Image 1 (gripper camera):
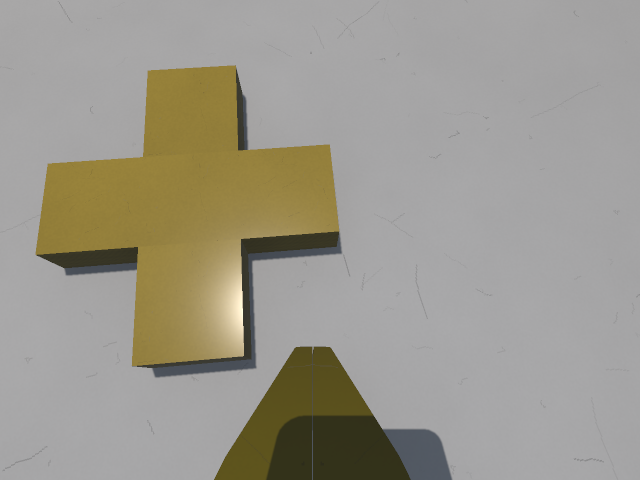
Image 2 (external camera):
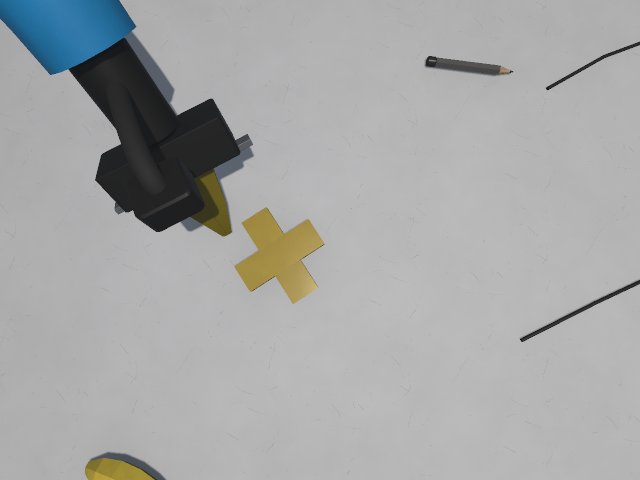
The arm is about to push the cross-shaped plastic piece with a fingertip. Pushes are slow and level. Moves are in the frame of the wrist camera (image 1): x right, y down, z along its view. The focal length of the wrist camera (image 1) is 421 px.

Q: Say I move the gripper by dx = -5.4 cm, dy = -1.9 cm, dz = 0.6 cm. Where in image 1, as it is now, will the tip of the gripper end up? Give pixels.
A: (132, 283)

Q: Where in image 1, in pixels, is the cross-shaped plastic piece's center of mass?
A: (196, 206)

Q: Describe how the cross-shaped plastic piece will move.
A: It slides, and turns clockwise by about 40° (seen from above).
